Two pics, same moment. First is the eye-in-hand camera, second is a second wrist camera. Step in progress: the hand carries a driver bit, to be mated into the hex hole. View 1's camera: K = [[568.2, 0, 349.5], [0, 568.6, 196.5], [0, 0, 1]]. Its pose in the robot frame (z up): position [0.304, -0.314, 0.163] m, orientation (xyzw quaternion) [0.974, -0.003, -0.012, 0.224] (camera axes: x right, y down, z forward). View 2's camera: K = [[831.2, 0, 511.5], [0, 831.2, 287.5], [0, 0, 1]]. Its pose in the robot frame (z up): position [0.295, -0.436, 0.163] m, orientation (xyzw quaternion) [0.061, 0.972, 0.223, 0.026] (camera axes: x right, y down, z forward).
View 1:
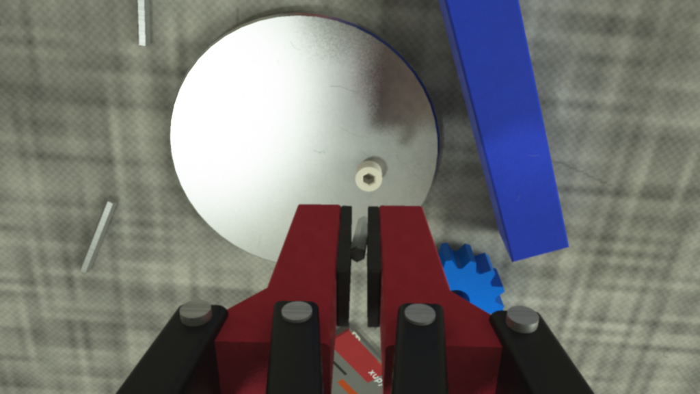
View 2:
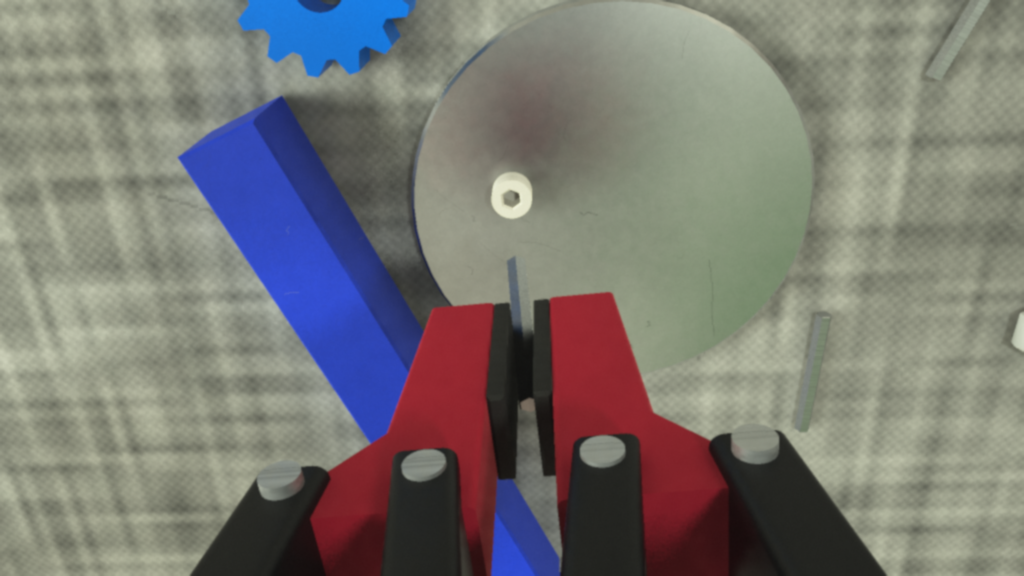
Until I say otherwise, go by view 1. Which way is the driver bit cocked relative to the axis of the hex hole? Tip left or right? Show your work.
Tip at (364, 222)
30 mm back along its center line: (357, 254)
If it were straight, that would be at (364, 293)
The difference has a component of 6.4 px left
At about 5.03 px/mm, that's 6.4 / 5.03 = 1.3 mm
Its tail end leans asin(1.3 / 30) = 2° that way, so its tip points right
Final answer: right

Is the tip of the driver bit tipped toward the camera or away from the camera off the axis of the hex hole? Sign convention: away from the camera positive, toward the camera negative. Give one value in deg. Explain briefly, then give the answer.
If it were straight, the driver bit would be seen about 28° from end-on
It's seen about 12° from end-on
Its tail end leans 28 - 12 = 16° toward the camera, so its tip points away from the camera
Final answer: 16

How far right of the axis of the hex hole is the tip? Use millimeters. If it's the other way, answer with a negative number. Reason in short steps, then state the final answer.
Tip at (364, 222), hex hole at (368, 179)
Gap along the axis ≈ 28.1 mm
Pushed straight in, it lands at (364, 176)
Its miss has a component of 4.5 px left
Scale that way ≈ 3.41 px/mm
Offset = 4.5 / 3.41 = 1.3 mm
Final answer: -1.3

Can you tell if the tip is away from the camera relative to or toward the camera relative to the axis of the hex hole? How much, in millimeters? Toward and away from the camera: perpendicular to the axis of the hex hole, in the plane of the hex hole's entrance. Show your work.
View 1: tip at (364, 222), hex hole at (368, 179)
View 2: tip at (516, 262), hex hole at (511, 199)
Let g be the gap along the axis, d the offset away from view 1's camera, and s the offset to the right in view 1
s ≈ -1.3 mm
In view 1 it looks 10.6 mm out along the axis: 0.41 g + 0.91 d + 0.01 s = 10.6
In view 2 it looks 10.2 mm out along the axis: 0.34 g - 0.92 d + 0.19 s = 10.2
Solving: g = 28.1 mm, d = -1.0 mm
Final answer: 1.0 mm toward

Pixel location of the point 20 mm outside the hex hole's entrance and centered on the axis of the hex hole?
(369, 210)

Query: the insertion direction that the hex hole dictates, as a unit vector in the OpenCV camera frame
[0.02, -0.44, 0.90]

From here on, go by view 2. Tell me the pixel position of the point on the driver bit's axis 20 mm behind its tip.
(524, 350)

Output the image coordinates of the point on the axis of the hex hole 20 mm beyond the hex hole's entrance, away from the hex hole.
(508, 239)

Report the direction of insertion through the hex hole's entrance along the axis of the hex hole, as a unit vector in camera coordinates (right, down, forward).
[0.02, -0.44, 0.90]

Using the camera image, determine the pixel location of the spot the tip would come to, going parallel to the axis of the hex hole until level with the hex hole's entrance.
(519, 203)
